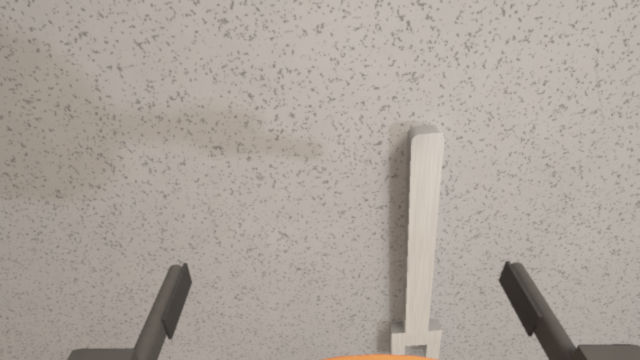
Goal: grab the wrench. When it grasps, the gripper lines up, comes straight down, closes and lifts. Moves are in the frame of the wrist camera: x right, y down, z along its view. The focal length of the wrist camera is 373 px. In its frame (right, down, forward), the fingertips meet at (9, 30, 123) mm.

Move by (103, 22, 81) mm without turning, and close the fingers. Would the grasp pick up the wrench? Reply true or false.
false
